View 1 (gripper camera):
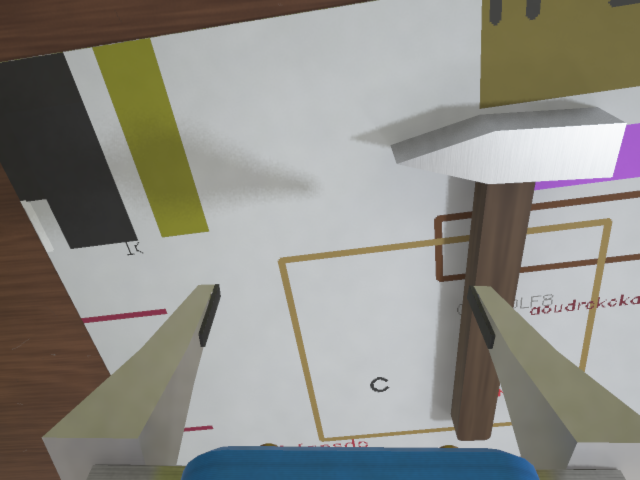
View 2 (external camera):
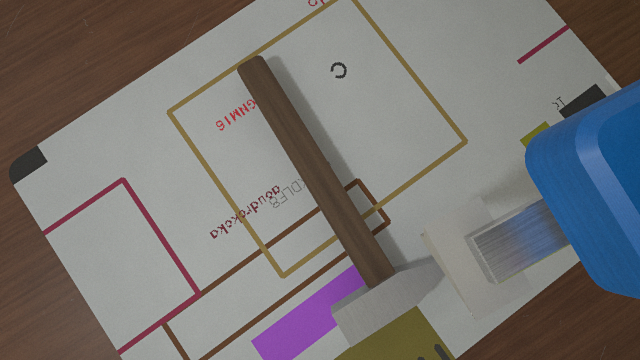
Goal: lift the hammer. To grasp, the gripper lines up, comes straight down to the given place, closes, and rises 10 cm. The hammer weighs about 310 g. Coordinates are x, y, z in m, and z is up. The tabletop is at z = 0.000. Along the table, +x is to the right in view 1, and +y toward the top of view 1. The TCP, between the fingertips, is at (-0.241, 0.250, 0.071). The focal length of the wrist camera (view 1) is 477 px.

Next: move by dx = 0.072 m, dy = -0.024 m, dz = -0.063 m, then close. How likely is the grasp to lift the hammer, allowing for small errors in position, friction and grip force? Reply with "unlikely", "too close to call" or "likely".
likely
